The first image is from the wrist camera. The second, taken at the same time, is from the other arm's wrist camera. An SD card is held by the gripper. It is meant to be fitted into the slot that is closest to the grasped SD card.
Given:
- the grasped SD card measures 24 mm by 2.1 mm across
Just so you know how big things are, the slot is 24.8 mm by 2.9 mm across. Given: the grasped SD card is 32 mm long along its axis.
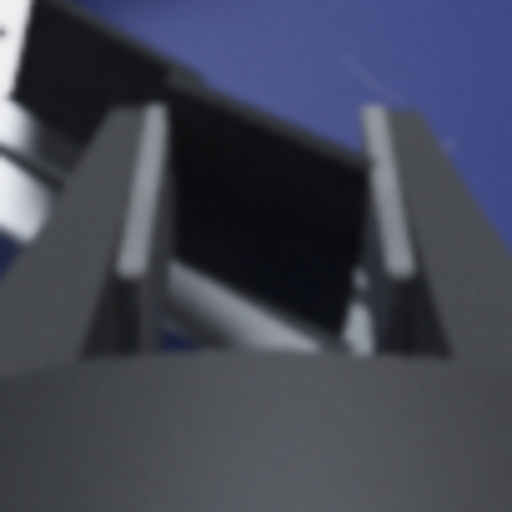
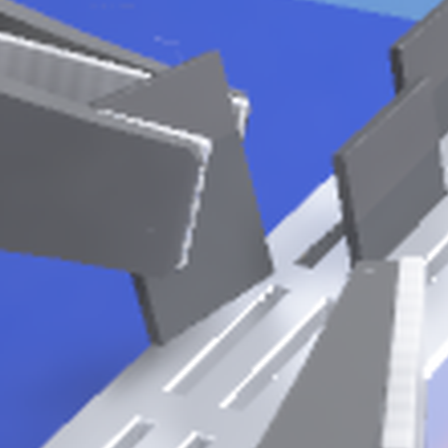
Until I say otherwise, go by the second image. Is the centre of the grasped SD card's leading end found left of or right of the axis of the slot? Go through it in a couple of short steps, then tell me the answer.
Leading end at (215, 308), slot at (229, 338)
Gap along the axis ≈ 3.7 mm
Pushed straight in, it lands at (221, 330)
Its miss has a component of 6.7 px left
Scale that way ≈ 7.54 px/mm
Offset = 6.7 / 7.54 = 0.9 mm
Answer: left
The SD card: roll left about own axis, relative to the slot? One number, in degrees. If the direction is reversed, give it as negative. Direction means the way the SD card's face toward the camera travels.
1
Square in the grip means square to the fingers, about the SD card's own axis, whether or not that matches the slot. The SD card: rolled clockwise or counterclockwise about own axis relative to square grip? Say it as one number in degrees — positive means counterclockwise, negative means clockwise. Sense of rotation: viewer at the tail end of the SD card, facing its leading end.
-28
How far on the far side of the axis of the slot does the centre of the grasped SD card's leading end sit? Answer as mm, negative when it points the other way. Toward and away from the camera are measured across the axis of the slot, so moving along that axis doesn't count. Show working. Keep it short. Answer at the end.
The second image: leading end at (215, 308), slot at (229, 338)
The first image: leading end at (255, 291), slot at (262, 302)
Let g be the gap along the axis, d the offset away from the second image's camera, and s the offset to the right in the second image
s ≈ -0.9 mm
In the second image it looks 4.4 mm out along the axis: 0.83 g + 0.56 d = 4.4
In the first image it looks 0.8 mm out along the axis: 0.65 g - 0.45 d + 0.61 s = 0.8
Solving: g = 3.7 mm, d = 2.4 mm
Answer: 2.4
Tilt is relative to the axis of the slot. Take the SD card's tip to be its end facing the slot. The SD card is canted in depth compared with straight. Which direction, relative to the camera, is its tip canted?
Toward the camera
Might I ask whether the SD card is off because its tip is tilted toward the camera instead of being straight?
Yes
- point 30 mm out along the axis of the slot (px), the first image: (339, 137)
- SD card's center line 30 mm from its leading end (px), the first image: (268, 132)
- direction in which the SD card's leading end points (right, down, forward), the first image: [-0.05, 0.63, 0.78]
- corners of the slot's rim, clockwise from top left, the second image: (166, 390), (271, 286), (288, 290), (184, 395)
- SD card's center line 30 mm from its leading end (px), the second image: (157, 91)
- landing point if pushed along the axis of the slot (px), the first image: (247, 309)
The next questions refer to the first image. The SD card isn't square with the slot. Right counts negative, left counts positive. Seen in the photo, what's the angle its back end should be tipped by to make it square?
-11°
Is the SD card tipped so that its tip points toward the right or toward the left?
Its tip points toward the right.
